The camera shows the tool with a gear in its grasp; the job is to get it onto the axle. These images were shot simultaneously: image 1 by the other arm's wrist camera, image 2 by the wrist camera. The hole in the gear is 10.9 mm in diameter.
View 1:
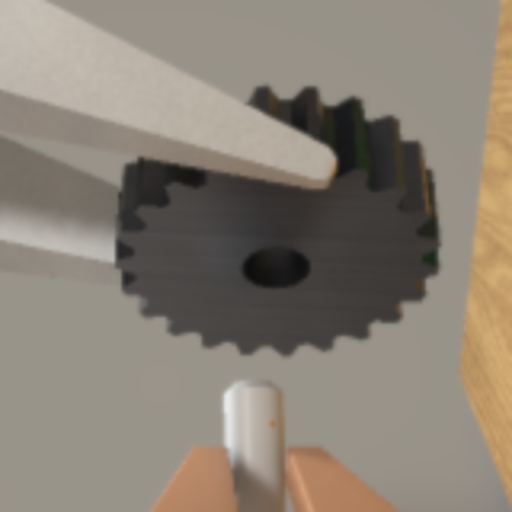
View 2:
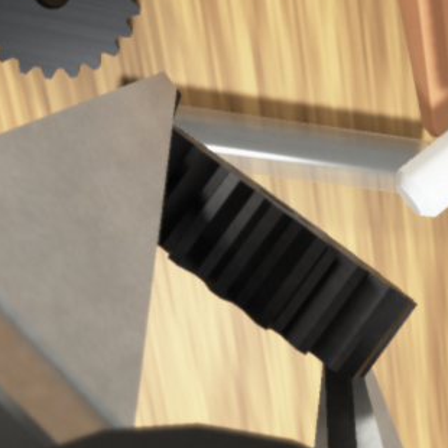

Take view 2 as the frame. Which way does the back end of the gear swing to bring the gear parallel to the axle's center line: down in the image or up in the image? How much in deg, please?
Up, 16 degrees
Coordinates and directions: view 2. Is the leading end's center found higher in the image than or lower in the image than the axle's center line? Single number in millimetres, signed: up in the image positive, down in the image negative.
11.0
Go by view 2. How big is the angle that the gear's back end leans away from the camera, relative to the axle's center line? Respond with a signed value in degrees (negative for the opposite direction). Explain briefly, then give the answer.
If it were straight, the gear would be seen about 85° from end-on
It's seen about 91° from end-on
Its back end leans 91 - 85 = 6° away from the camera, so its leading end points toward the camera
Answer: 6
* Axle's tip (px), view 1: (253, 384)
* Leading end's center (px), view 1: (276, 268)
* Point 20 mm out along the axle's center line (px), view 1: (251, 268)
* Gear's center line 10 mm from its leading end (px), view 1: (275, 218)
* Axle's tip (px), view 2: (408, 199)
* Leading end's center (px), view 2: (286, 207)
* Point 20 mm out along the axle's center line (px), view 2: (310, 277)
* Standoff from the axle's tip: 16.1 mm
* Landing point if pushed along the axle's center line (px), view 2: (365, 146)
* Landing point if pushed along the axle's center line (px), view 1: (278, 367)
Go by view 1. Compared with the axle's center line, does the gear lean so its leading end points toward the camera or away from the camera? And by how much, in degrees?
Toward, 17 degrees
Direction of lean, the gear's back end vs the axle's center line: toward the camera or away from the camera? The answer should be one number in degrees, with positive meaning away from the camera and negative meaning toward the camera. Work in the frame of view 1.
17
